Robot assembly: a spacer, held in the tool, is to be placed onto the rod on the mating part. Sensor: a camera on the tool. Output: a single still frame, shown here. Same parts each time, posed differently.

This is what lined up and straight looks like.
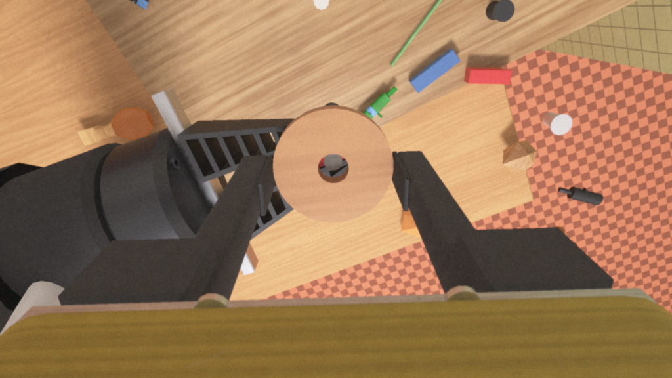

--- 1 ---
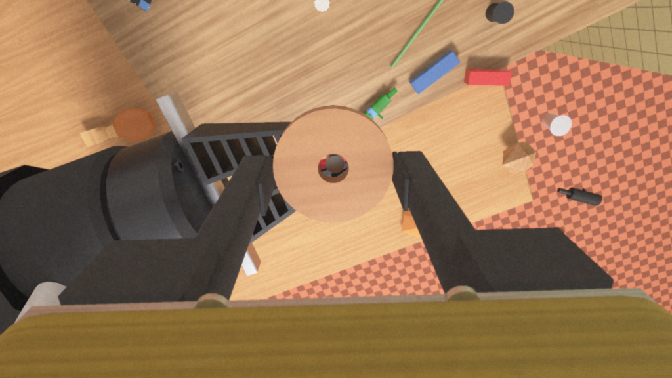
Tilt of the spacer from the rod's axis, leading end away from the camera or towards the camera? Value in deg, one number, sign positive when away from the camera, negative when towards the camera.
0
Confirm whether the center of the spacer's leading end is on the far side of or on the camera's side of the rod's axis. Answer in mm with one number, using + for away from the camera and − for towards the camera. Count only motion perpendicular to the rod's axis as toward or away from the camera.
-1.8
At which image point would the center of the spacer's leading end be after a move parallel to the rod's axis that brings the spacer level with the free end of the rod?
[333, 159]

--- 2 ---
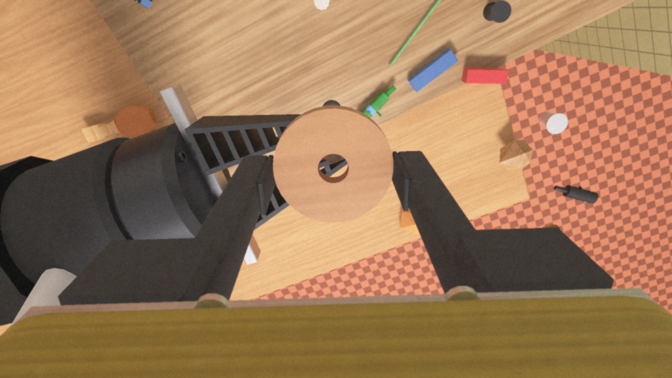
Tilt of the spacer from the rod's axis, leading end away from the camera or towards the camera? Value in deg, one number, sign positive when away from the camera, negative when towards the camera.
0
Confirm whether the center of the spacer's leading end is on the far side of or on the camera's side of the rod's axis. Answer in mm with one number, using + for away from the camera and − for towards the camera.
-0.2
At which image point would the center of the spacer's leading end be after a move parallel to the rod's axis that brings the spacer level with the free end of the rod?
[332, 154]

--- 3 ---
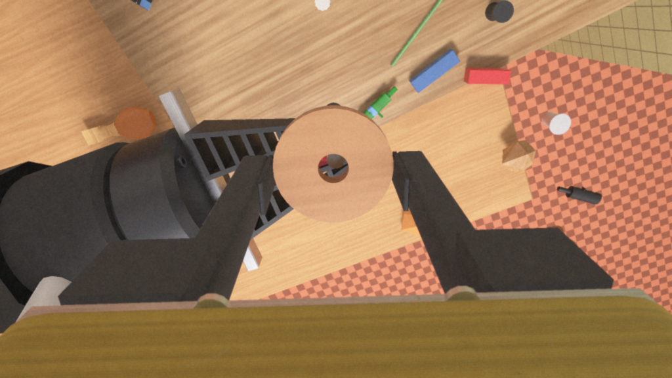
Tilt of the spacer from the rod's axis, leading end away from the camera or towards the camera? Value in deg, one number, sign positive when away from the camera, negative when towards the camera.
0
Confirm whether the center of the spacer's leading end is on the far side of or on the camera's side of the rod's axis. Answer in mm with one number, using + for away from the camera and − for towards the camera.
-1.0
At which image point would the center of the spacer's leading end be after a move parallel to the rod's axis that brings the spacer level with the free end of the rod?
[333, 157]

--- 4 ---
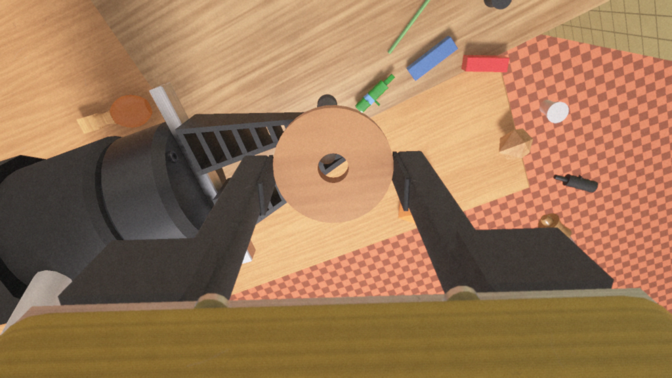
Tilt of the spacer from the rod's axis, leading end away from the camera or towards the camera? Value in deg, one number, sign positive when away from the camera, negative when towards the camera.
4
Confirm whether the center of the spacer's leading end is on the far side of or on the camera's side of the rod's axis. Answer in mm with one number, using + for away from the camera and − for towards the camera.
0.4
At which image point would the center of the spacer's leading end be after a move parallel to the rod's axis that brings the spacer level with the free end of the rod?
[333, 156]

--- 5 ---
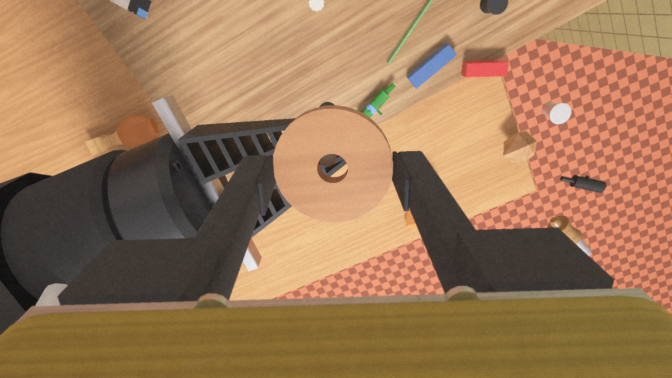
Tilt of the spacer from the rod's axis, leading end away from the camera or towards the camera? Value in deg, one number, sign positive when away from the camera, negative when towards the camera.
0
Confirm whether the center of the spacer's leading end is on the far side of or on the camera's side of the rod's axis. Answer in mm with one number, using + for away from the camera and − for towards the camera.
-0.9
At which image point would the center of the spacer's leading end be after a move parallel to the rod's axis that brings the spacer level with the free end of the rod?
[333, 155]

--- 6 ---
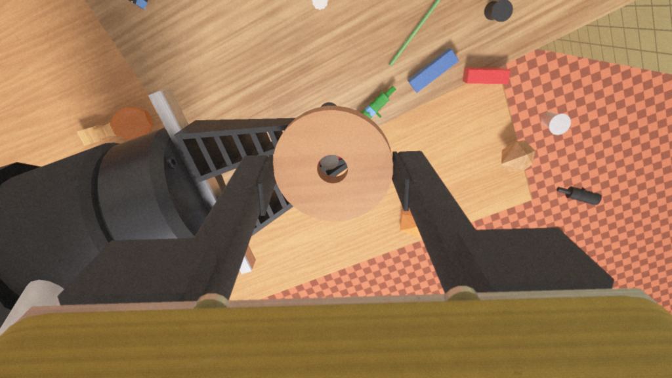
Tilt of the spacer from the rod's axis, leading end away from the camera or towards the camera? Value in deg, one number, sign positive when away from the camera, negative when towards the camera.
-3
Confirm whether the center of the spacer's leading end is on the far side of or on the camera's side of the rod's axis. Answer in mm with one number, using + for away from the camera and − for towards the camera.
-0.1
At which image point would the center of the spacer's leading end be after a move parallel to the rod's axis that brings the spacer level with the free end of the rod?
[333, 160]

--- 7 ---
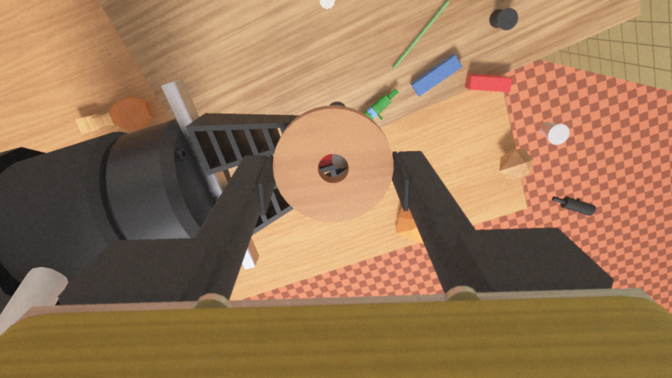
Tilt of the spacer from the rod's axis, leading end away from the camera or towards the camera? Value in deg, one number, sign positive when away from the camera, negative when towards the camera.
0
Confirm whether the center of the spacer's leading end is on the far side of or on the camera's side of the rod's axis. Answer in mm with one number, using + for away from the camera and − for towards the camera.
0.2
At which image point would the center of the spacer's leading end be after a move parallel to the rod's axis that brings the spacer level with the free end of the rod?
[333, 160]
